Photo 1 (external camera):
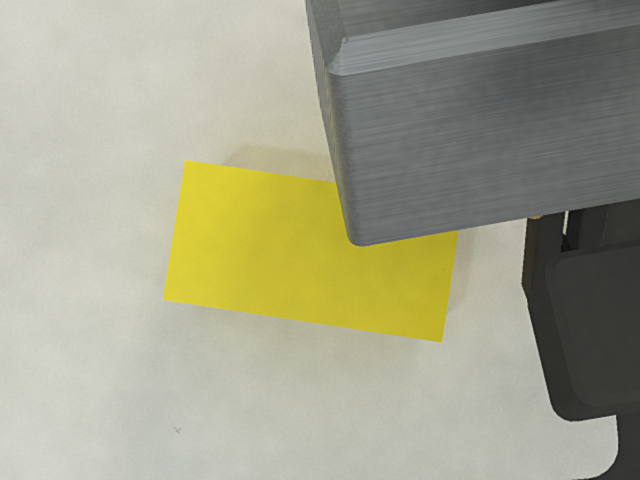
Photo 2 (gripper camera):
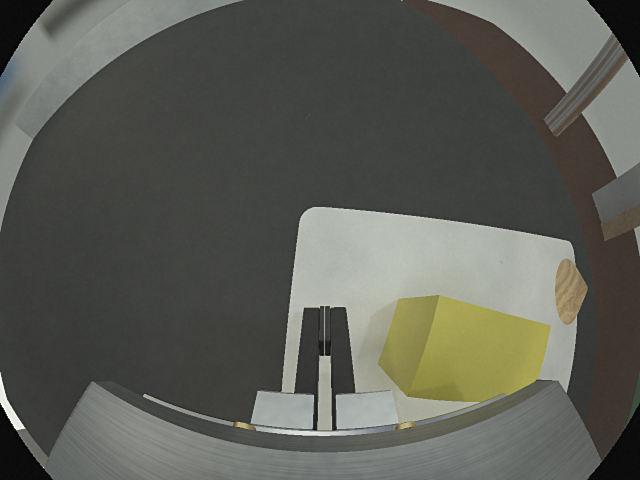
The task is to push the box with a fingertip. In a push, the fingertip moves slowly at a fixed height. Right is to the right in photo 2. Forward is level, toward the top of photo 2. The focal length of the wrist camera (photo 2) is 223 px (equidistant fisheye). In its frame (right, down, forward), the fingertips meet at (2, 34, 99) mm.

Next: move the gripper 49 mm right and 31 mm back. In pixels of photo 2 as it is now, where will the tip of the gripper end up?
(422, 368)

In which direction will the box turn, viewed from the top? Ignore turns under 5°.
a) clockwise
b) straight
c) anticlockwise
c

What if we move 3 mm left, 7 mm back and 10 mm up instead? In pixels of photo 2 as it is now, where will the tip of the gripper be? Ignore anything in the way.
(318, 332)

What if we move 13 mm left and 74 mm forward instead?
(301, 172)

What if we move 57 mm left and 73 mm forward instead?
(226, 178)

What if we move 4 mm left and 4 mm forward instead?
(316, 306)

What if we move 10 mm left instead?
(303, 313)
